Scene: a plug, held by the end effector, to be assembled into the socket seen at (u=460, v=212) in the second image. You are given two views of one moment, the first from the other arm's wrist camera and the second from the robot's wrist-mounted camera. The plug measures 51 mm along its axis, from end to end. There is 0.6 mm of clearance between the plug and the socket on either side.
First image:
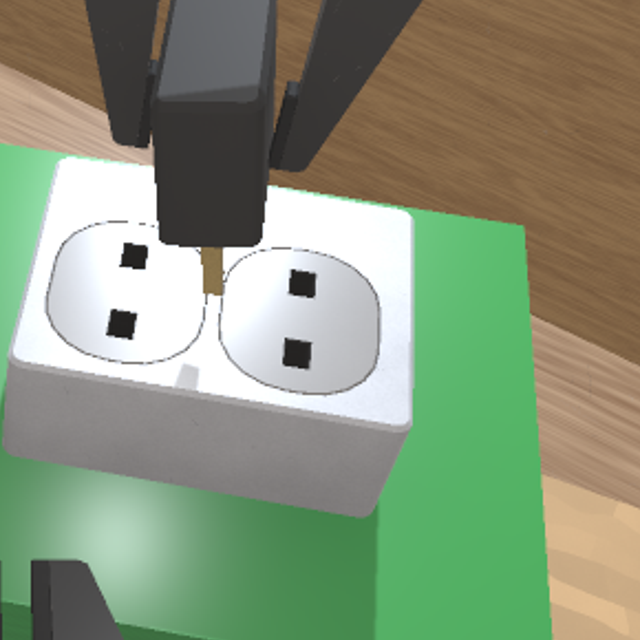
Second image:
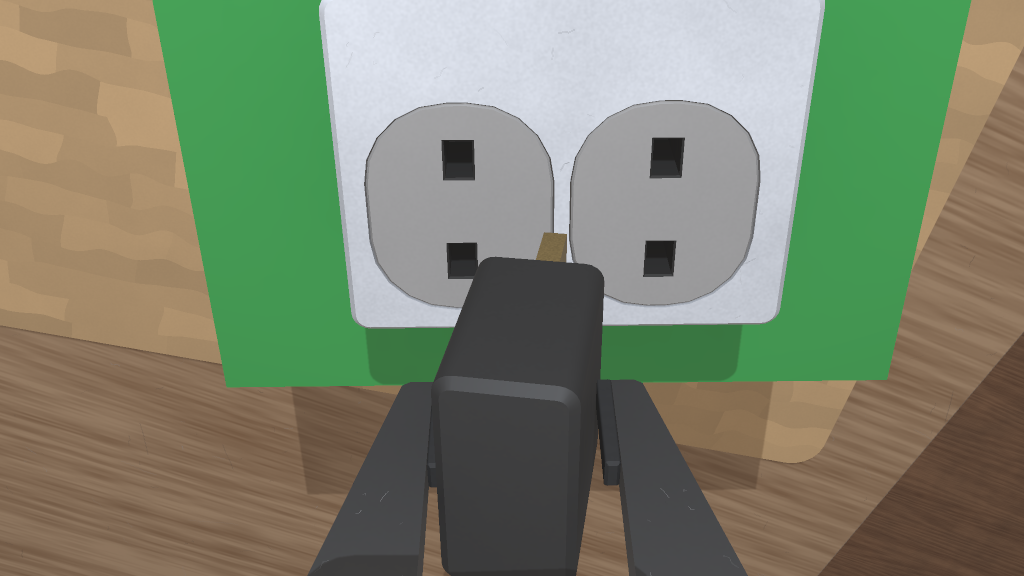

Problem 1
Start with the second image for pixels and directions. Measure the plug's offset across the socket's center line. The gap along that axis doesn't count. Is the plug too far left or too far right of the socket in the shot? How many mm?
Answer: Right, 17.5 mm

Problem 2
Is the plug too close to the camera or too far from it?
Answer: Too far

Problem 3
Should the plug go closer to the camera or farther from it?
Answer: Closer

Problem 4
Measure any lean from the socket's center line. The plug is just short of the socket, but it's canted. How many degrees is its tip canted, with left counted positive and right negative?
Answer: -10.1°

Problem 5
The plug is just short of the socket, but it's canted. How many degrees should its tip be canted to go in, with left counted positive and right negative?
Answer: +10.1°
